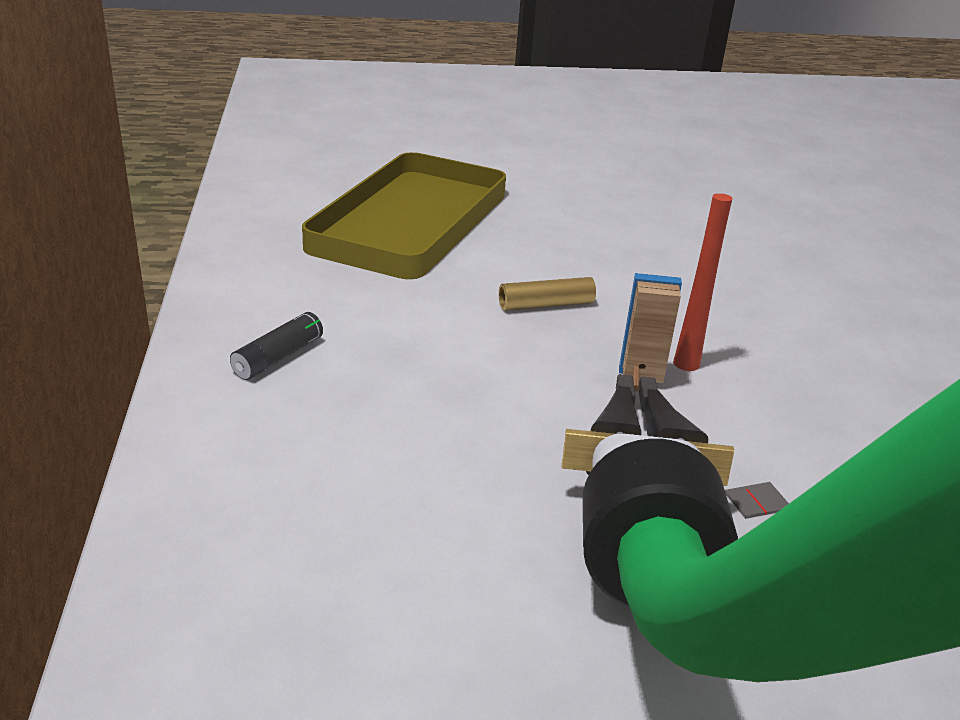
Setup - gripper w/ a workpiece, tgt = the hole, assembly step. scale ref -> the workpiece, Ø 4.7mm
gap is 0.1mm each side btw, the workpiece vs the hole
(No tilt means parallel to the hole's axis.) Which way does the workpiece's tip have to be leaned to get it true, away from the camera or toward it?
Toward
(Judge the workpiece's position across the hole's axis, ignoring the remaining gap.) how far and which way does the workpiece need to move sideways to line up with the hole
4.2 mm right
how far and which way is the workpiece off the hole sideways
4.2 mm left
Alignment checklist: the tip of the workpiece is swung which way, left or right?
right
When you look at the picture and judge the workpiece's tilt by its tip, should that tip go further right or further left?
The tip should go further left.
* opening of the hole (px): [642, 366]
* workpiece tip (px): [636, 369]
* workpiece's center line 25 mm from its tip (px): [635, 386]
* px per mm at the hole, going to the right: 1.5
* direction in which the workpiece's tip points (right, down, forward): [0.15, -0.44, 0.89]
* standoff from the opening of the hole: 0.4 mm
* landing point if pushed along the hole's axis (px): [636, 368]
